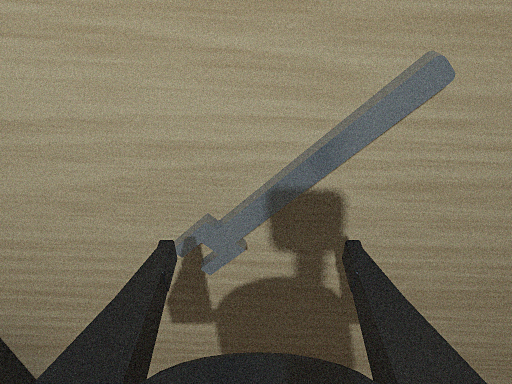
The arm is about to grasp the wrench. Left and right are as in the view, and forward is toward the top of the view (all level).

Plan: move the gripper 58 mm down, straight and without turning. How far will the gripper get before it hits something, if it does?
About 46 mm

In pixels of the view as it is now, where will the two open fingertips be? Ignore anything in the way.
[194, 184] and [324, 184]

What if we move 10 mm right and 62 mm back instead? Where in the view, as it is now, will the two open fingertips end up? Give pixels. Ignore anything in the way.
[206, 321] and [344, 322]

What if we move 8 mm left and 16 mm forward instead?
[154, 225] and [331, 226]

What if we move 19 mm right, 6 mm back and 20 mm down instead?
[217, 230] and [367, 230]

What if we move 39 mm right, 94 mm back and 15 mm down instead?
[254, 330] and [374, 330]
